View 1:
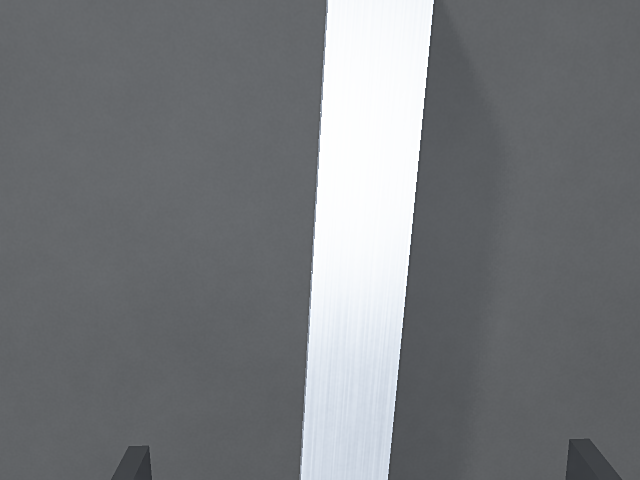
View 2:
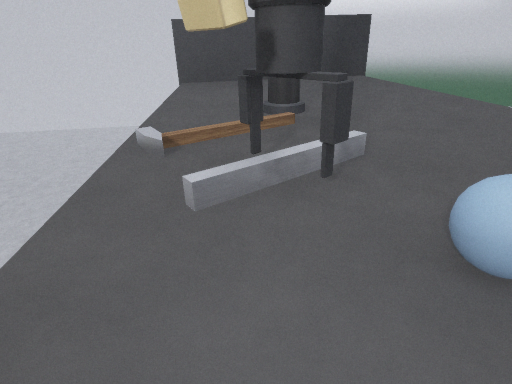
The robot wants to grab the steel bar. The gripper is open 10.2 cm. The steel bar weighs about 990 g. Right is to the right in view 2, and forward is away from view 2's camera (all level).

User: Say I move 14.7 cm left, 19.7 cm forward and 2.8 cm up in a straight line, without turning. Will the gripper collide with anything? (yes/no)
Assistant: yes
